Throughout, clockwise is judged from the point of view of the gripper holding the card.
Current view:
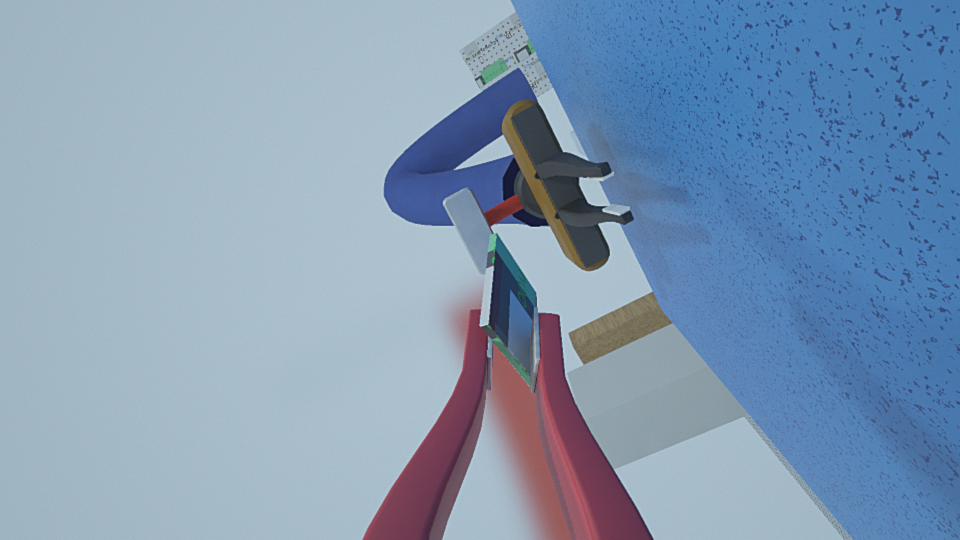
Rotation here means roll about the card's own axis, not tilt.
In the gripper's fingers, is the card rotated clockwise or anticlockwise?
anticlockwise
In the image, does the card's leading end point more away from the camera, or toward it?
away
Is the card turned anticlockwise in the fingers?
yes
